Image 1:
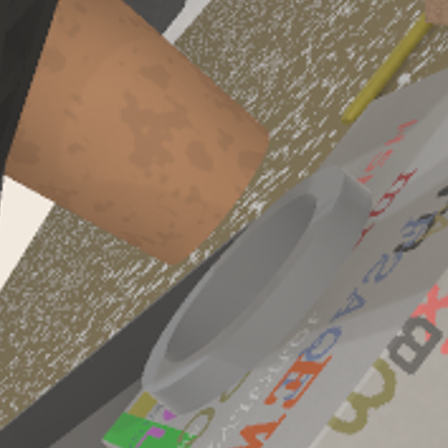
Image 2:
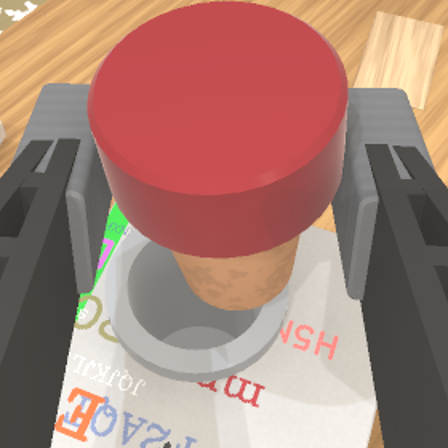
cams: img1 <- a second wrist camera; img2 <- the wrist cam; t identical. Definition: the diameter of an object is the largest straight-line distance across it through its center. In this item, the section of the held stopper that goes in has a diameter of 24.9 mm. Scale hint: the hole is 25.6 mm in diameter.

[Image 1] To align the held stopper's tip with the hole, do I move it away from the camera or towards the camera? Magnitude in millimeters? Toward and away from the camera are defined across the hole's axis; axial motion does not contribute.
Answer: towards, 5.0 mm
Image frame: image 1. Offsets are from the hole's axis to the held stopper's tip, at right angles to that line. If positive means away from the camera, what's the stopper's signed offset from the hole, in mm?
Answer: +5.0 mm
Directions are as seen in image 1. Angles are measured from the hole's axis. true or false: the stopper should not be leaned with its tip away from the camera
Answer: true
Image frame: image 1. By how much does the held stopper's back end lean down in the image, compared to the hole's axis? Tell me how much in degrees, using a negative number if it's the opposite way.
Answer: 4
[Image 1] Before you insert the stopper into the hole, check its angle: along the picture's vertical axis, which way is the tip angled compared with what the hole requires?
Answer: Up
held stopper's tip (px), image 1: (216, 197)
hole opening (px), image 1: (238, 277)
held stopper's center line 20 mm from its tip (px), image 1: (79, 101)
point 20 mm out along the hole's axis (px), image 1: (105, 166)
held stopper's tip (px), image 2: (237, 259)
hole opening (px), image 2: (196, 283)
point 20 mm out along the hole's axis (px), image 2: (194, 224)
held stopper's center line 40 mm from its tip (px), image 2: (218, 111)
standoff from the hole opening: 7.2 mm
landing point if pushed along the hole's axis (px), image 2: (236, 279)
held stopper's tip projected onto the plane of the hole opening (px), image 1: (263, 236)
